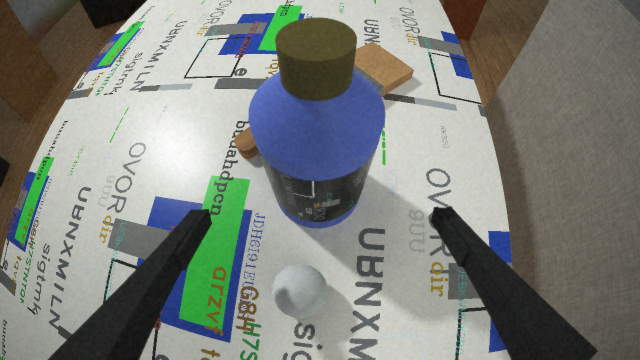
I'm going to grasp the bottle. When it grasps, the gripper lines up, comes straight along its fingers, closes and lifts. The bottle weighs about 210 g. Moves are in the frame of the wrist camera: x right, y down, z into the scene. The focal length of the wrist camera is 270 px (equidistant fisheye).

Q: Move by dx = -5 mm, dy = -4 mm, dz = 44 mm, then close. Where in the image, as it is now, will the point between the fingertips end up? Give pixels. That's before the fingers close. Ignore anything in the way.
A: [313, 199]

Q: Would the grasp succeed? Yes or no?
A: No

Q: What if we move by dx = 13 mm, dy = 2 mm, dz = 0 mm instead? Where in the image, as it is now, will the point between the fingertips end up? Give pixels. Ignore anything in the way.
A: [352, 220]

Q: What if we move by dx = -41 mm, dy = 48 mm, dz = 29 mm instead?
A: [251, 289]

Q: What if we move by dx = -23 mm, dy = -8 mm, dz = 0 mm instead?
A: [268, 197]
